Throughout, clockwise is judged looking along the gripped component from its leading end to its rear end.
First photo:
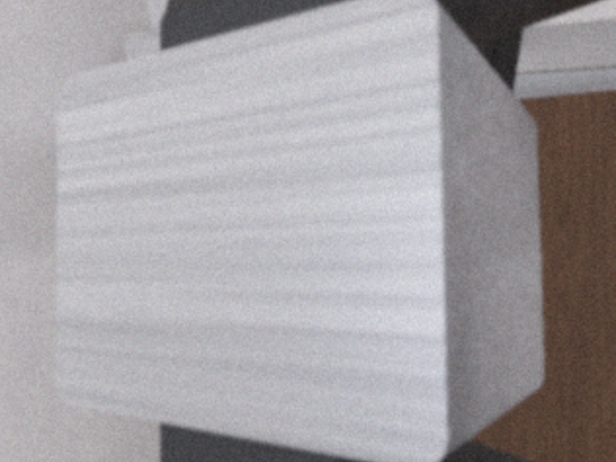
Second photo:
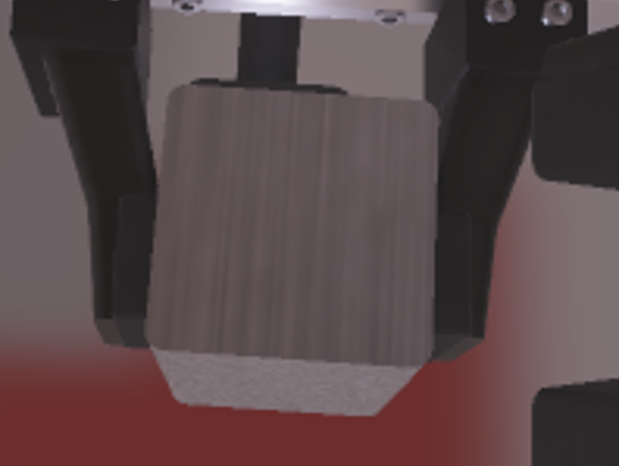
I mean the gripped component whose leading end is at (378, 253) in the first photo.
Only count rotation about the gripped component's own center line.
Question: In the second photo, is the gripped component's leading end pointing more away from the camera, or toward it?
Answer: Toward
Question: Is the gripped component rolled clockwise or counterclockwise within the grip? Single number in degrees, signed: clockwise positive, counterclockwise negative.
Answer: +2
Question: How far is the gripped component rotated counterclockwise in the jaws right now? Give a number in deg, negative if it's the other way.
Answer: -2
